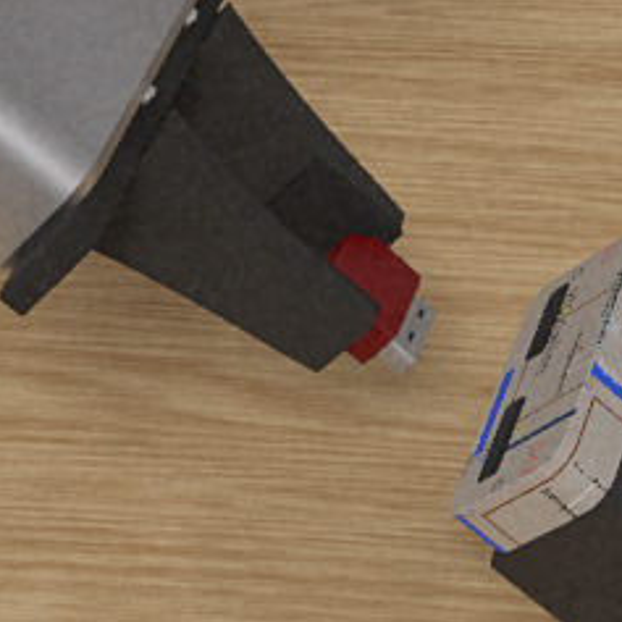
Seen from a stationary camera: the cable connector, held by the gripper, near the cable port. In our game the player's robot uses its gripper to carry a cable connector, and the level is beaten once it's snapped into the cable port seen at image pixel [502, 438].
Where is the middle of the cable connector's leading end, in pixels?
(418, 343)
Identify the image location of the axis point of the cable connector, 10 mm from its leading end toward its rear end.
(384, 312)
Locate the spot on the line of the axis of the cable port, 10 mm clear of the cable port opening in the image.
(467, 410)
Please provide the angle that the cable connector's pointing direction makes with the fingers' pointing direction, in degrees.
5
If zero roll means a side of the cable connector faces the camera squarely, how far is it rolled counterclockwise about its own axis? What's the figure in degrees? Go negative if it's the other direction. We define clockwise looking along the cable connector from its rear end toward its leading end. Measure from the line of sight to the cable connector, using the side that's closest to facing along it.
-31
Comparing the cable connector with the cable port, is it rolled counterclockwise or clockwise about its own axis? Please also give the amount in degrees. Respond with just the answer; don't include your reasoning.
14° counterclockwise
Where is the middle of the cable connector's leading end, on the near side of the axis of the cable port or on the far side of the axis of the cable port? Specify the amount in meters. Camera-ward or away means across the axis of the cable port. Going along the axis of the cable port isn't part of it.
0.0211 m to the far side
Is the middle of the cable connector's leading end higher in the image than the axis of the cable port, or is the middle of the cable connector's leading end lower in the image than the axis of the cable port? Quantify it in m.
0.0043 m higher
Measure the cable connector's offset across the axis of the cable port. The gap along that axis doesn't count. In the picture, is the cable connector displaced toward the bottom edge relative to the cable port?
No
